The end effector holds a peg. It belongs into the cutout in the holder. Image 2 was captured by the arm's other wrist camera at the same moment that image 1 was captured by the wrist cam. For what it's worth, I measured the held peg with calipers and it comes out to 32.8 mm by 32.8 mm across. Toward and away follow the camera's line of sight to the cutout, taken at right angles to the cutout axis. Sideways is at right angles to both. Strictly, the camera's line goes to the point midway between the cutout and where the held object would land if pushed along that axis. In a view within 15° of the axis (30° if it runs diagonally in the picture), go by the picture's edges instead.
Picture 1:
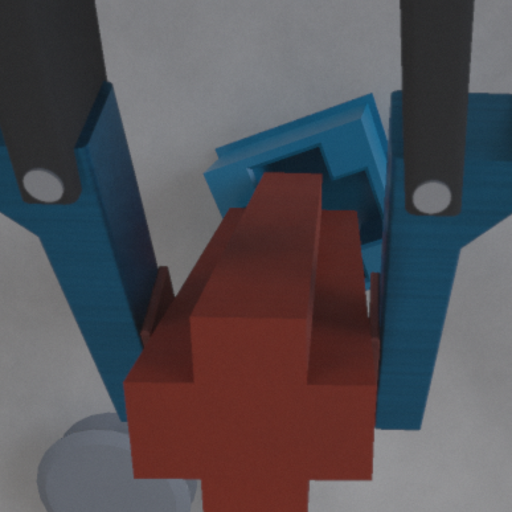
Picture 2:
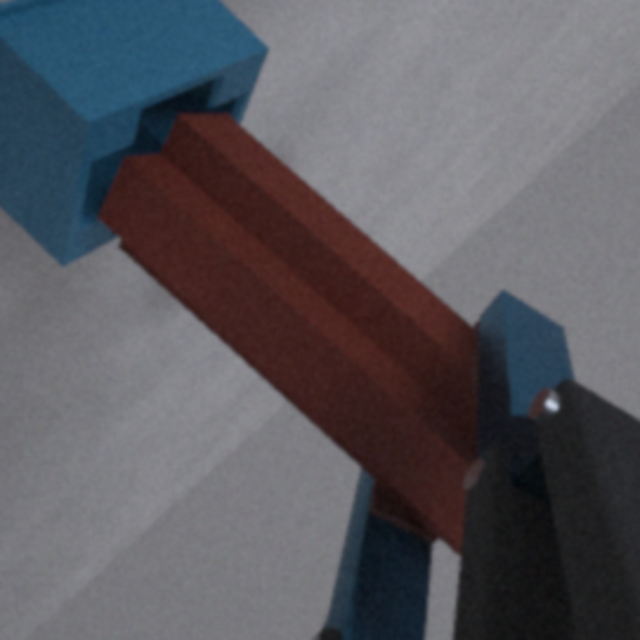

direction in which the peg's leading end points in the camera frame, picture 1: [-0.03, -0.42, 0.91]
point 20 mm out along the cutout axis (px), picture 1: [299, 251]
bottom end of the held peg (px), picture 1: [293, 237]
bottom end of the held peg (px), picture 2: [172, 180]
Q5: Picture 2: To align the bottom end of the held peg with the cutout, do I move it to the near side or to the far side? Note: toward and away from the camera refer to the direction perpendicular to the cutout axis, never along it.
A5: near side
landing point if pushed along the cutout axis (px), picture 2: [163, 172]
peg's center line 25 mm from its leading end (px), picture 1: [288, 263]
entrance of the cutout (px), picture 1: [310, 226]
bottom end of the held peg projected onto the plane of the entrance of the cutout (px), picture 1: [295, 234]
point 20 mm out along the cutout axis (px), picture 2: [236, 228]
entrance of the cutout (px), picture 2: [165, 158]
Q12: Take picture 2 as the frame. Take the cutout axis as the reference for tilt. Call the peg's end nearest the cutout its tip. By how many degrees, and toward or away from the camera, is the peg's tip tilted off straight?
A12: 7 degrees, away from the camera.
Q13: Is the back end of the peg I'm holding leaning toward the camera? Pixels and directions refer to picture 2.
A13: Yes.
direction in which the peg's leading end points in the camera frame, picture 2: [-0.75, -0.65, 0.10]
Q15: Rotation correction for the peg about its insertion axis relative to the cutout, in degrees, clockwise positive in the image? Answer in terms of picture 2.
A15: -21
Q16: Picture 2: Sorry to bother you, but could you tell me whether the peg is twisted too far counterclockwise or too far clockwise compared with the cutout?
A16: Clockwise
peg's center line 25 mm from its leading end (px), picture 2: [259, 258]
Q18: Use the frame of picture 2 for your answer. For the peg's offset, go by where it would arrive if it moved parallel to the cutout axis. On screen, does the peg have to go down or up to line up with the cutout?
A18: Up
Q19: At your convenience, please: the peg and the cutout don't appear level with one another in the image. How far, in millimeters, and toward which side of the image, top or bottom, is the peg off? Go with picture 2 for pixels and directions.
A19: Toward the bottom, 2.2 mm
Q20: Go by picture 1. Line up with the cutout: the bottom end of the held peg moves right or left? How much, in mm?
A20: 2.8 mm right
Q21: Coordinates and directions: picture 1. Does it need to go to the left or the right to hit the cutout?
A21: right
